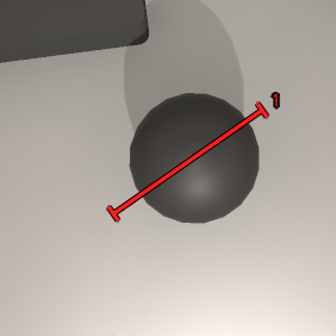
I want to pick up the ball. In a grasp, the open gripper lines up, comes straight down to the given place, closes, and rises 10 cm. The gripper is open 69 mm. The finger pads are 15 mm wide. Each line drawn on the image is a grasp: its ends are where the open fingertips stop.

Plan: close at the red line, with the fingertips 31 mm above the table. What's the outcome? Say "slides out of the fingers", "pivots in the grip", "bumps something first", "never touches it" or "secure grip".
secure grip
